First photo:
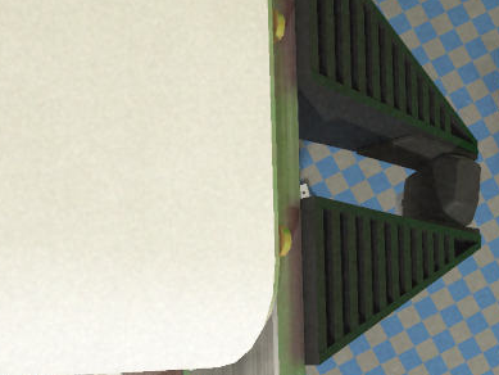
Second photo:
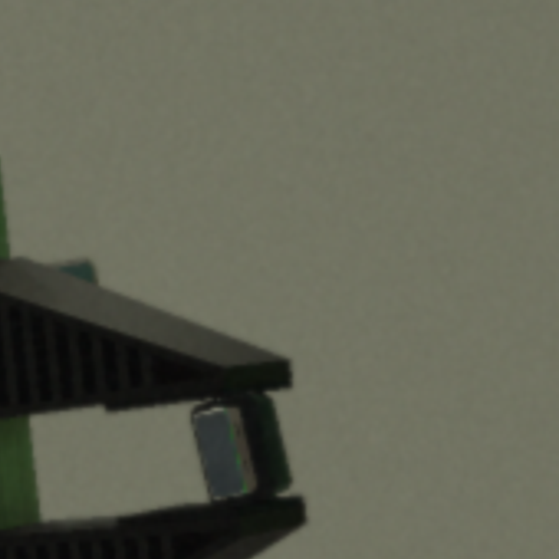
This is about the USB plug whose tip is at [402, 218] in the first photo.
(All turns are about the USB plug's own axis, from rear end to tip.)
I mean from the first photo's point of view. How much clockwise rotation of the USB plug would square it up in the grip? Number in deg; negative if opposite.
-7

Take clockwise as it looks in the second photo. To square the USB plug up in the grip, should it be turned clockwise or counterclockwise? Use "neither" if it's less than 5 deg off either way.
clockwise

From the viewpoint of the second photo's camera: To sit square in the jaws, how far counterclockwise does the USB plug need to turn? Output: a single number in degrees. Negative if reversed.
-7

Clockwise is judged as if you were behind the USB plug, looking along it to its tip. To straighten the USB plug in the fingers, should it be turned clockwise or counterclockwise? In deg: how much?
counterclockwise, 7 deg
